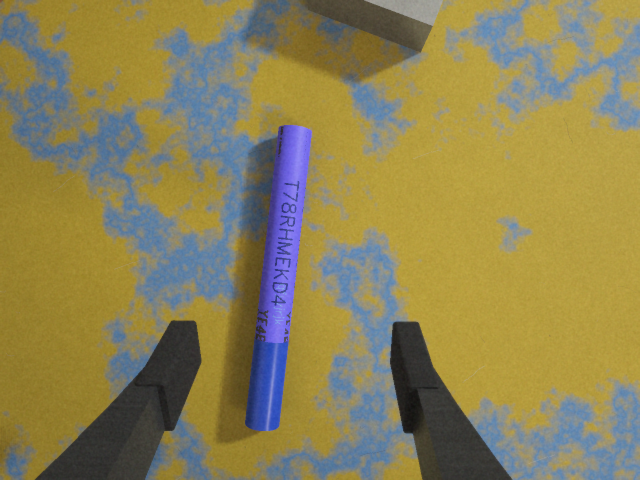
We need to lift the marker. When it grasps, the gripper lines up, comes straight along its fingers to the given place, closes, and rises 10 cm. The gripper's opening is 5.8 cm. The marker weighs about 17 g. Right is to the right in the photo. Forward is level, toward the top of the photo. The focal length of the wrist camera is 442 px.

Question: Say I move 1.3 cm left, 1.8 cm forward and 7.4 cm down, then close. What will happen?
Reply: It's held firmly, and lifts cleanly.

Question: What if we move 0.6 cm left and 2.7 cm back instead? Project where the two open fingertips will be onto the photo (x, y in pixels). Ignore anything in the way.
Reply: (179, 431) and (371, 433)

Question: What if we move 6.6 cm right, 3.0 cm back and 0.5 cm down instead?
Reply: (413, 435) and (601, 437)
